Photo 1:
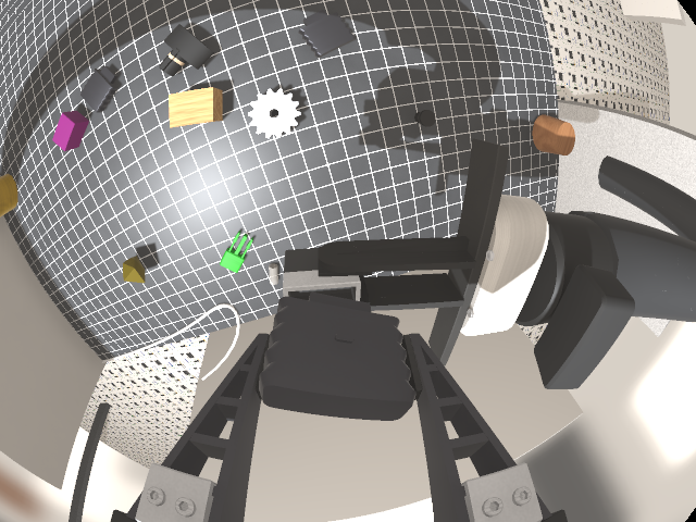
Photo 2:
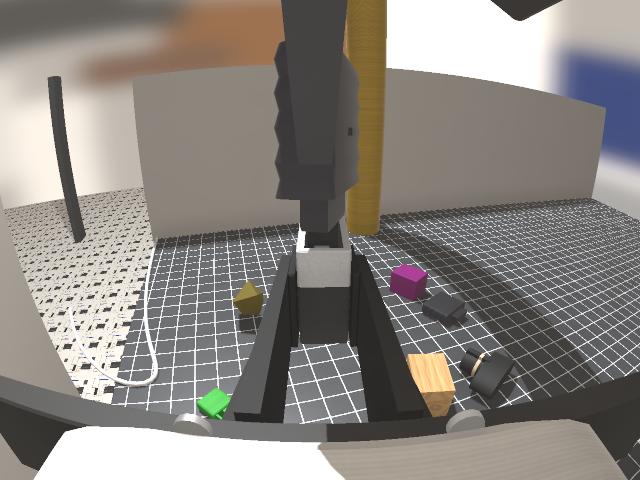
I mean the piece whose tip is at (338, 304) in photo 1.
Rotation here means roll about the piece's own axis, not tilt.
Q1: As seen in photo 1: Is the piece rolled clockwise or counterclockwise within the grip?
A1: Clockwise
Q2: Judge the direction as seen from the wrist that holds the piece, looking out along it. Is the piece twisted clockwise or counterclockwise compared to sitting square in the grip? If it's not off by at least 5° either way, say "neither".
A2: Clockwise
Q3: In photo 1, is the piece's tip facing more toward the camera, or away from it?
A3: Away
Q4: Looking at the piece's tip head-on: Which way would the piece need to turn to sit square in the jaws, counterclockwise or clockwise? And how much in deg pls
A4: Clockwise, 14.1°
